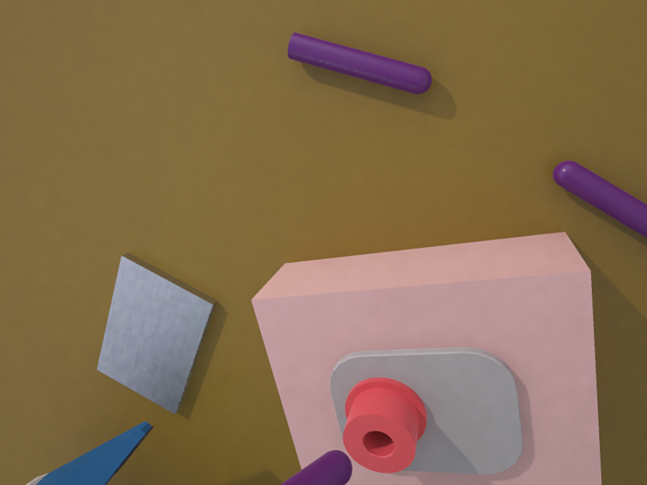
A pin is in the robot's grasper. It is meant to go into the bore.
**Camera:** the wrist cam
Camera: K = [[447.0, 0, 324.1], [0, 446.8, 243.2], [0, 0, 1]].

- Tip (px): (347, 459)
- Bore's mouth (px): (378, 444)
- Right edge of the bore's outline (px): (393, 449)
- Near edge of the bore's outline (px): (381, 432)
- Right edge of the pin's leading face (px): (352, 465)
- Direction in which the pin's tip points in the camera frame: [0.74, -0.21, 0.64]
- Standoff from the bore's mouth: 19.8 mm
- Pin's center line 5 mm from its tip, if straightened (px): (341, 479)
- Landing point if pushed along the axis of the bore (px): (365, 399)
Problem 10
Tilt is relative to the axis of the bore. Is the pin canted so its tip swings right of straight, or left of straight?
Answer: Right
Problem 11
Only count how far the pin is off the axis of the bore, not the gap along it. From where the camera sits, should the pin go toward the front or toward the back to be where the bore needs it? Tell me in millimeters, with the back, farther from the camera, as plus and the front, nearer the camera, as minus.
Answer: +12.9 mm
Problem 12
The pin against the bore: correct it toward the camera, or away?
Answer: away
